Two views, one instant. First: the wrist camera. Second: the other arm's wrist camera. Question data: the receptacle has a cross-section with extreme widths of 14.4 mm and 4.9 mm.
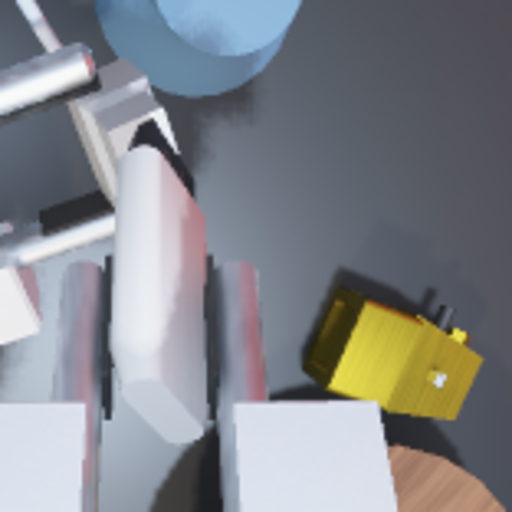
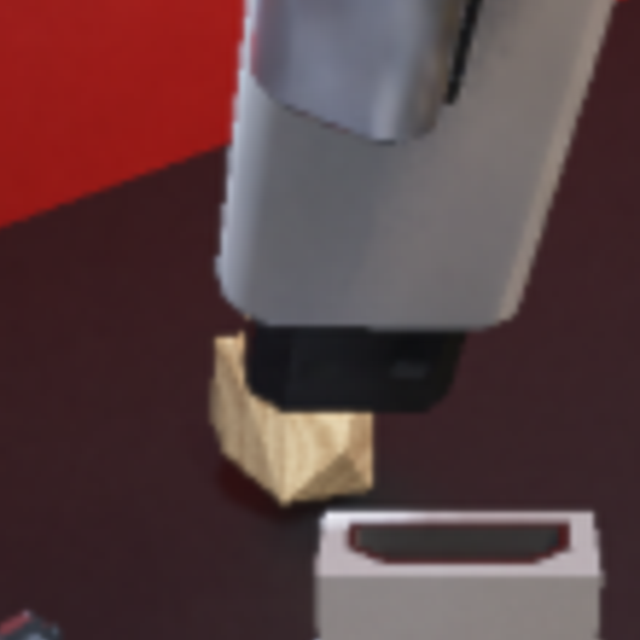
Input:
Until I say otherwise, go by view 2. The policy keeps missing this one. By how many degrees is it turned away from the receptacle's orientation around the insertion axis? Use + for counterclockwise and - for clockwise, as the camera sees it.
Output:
14°

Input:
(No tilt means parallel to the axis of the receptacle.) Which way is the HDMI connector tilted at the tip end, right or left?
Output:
Left

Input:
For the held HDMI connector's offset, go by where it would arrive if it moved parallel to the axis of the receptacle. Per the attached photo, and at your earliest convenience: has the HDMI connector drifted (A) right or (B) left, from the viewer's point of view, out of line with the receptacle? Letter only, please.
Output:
B

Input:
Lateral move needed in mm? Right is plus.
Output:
7.5 mm

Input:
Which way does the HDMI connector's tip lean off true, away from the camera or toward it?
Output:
Away
